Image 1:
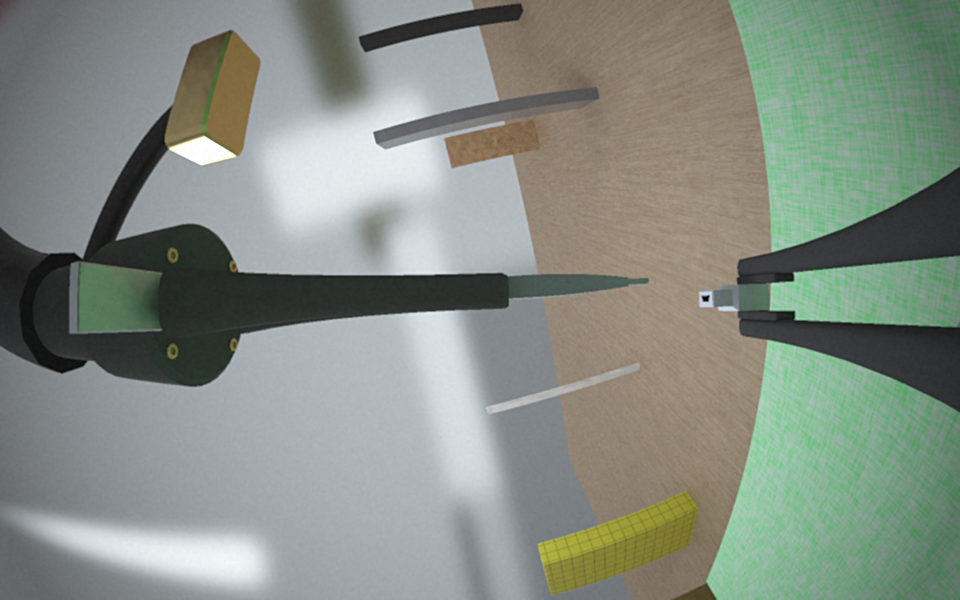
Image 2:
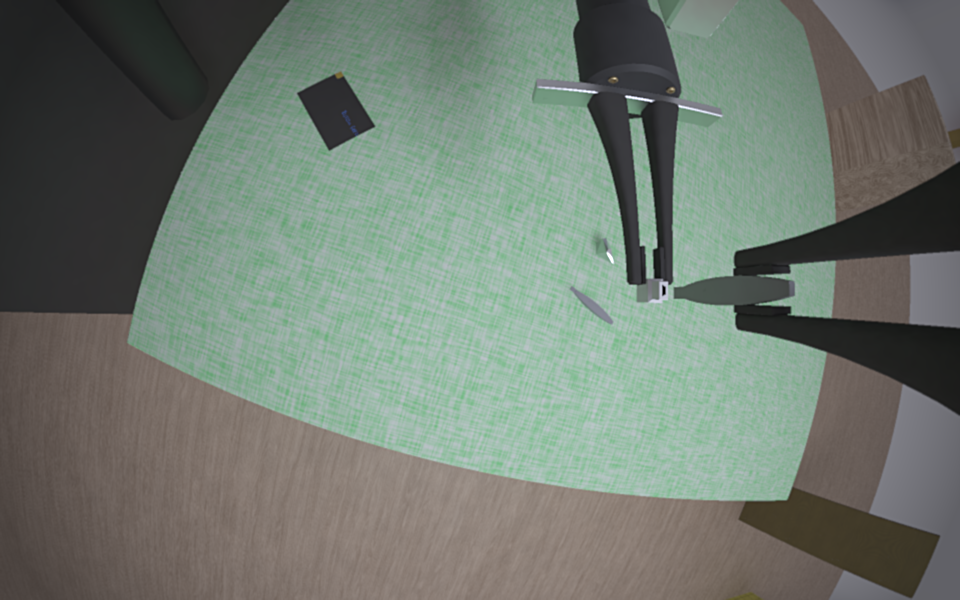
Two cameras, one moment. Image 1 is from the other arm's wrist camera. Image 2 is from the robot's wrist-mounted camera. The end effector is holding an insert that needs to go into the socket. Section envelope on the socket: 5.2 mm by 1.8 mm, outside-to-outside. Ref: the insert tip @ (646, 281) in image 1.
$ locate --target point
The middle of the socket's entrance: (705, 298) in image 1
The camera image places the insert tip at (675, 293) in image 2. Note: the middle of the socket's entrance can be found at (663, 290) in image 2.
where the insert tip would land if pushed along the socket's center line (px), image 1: (702, 280)
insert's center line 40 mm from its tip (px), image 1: (512, 288)
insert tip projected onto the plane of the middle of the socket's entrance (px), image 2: (653, 293)
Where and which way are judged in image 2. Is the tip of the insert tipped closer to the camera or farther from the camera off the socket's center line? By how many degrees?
closer, 2°
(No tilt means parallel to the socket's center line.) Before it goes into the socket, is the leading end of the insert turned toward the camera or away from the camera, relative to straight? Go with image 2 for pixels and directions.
toward
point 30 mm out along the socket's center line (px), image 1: (617, 301)
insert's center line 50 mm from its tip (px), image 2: (757, 289)
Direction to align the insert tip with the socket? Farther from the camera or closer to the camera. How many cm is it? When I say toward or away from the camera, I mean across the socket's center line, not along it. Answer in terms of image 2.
farther, 0.57 cm
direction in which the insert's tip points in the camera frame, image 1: [1.00, -0.06, -0.02]
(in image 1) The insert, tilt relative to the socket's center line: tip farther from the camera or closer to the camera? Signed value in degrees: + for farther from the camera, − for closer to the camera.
1
